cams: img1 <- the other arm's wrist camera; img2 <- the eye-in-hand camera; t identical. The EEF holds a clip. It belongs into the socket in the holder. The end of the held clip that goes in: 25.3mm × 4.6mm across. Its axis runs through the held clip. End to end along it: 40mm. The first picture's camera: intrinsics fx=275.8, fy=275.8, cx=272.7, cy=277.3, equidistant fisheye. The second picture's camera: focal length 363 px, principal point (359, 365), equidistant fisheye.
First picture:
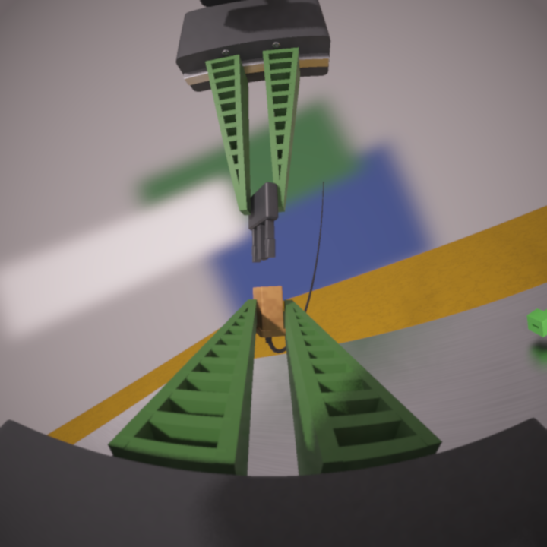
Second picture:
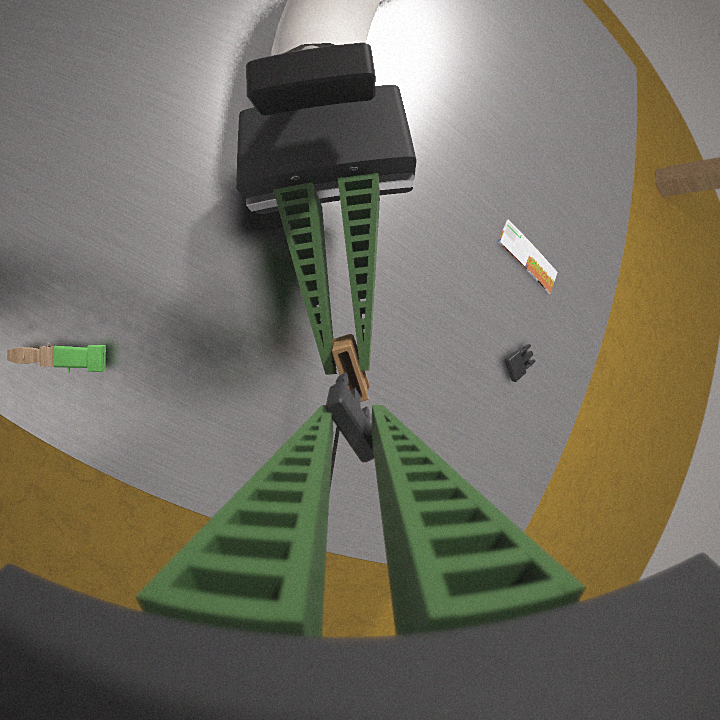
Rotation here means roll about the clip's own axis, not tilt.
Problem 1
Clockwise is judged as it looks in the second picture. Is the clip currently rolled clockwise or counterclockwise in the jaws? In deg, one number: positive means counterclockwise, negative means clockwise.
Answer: +31
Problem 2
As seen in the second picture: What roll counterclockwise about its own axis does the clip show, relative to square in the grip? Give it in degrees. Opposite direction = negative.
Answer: +31
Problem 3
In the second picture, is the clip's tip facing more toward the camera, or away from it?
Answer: away
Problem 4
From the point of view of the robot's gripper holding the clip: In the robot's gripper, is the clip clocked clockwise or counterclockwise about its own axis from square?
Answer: counterclockwise
